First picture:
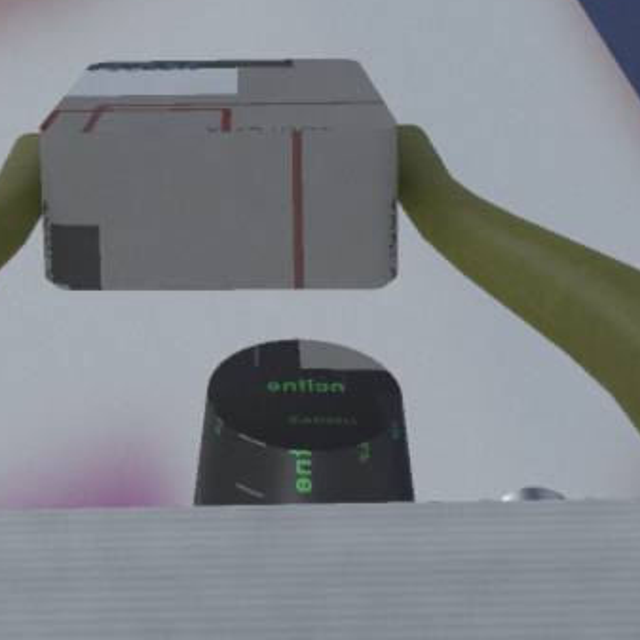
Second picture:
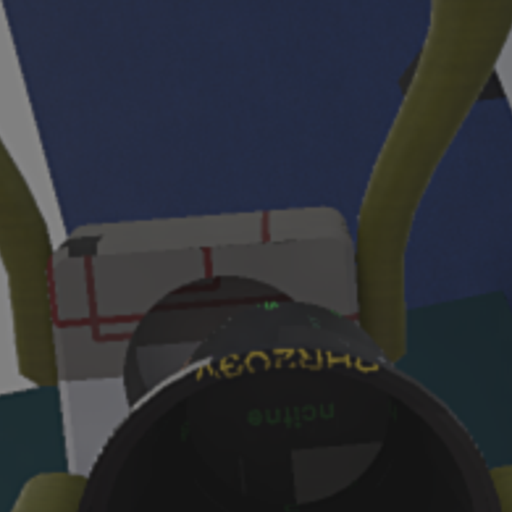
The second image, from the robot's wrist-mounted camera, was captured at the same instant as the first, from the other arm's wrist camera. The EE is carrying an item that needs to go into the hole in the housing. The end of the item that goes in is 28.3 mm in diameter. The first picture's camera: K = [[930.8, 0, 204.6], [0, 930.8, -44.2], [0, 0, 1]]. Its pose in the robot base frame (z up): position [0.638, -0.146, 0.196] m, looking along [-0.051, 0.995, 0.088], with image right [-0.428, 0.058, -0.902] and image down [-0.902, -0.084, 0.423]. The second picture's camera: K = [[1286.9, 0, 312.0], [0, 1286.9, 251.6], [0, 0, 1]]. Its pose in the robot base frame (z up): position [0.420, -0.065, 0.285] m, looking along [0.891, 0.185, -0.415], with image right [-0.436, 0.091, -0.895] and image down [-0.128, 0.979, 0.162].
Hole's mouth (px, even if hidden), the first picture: x=240, y=230
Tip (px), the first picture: x=304, y=389
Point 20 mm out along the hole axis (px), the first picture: x=242, y=361
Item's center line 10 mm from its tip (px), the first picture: x=304, y=453
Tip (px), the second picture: x=288, y=406
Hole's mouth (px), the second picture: x=227, y=376
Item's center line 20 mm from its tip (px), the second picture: x=289, y=464
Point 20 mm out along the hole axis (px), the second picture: x=222, y=418
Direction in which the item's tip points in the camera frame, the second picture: [-0.02, -0.21, 0.98]
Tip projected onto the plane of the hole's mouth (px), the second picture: x=286, y=359
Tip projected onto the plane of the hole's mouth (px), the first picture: x=301, y=235
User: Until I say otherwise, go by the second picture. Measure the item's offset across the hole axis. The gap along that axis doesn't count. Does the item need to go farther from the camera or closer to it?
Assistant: Farther from the camera, by 3.0 mm.
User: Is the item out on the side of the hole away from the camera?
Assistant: No
